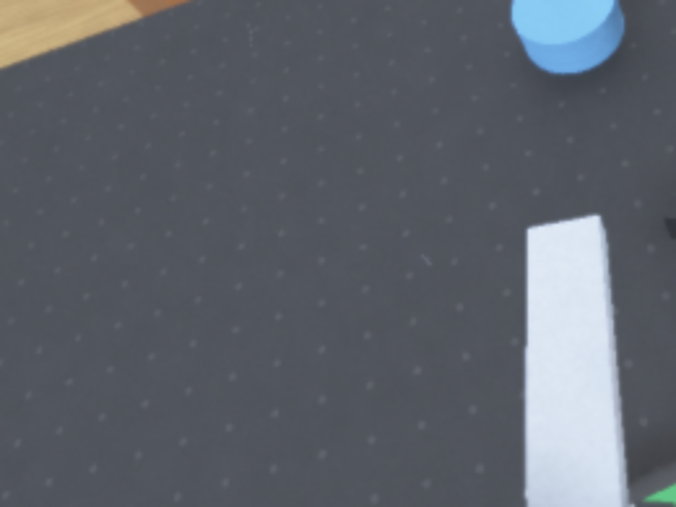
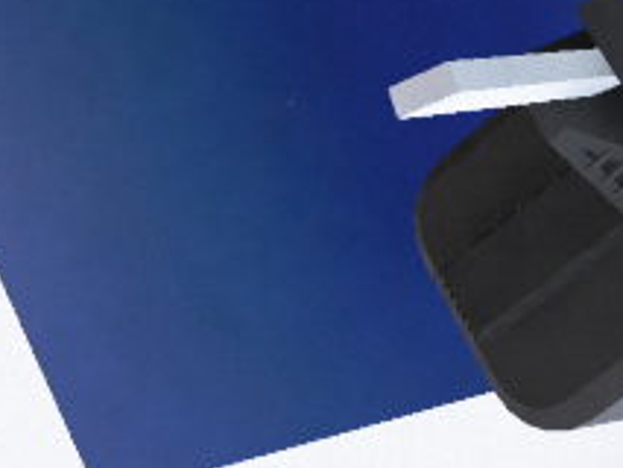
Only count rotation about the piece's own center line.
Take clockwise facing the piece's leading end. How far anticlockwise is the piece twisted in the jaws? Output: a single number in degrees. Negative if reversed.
-16
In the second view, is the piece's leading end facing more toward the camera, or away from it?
toward
